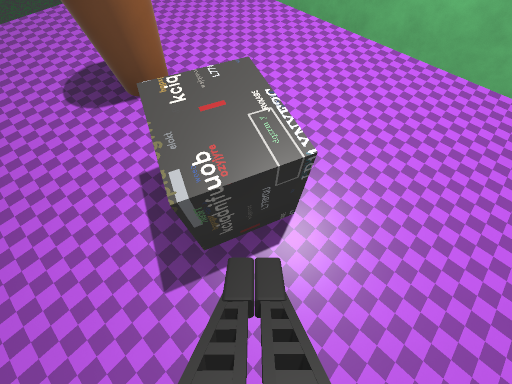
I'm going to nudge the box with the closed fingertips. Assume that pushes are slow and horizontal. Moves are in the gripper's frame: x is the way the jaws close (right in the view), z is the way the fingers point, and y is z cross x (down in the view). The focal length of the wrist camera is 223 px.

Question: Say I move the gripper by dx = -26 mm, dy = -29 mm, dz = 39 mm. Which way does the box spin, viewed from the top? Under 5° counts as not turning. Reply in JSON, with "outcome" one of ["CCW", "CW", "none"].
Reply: {"outcome": "CW"}

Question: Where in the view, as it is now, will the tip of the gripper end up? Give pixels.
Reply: [203, 166]

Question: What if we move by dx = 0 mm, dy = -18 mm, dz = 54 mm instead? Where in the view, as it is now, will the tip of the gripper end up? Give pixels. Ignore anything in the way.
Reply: [254, 177]

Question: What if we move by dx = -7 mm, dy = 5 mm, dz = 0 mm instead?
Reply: [236, 276]

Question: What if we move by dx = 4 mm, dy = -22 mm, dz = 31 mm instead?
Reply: [262, 185]

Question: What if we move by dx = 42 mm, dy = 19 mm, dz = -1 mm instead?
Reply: [350, 302]

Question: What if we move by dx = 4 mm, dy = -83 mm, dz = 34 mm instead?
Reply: [263, 35]

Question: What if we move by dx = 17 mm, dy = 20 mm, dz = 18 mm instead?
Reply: [287, 270]

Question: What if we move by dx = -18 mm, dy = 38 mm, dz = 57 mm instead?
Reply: [228, 250]
